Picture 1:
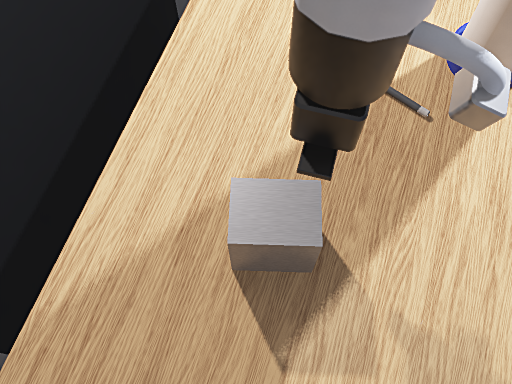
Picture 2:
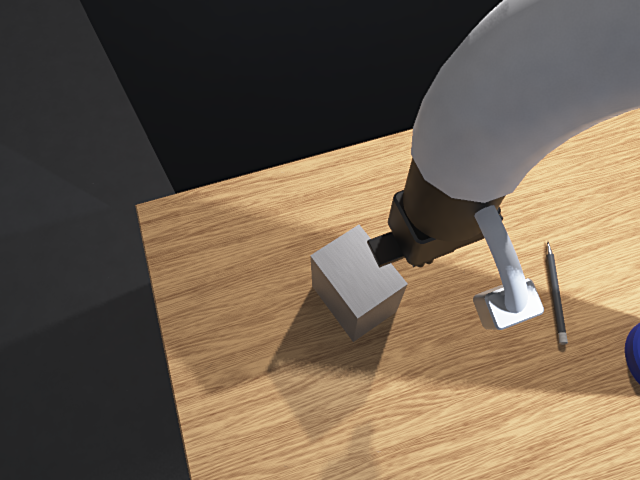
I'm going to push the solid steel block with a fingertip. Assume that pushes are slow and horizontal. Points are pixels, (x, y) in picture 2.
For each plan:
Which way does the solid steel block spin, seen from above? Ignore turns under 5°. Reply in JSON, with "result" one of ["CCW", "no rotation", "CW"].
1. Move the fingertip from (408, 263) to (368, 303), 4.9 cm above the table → {"result": "CW"}
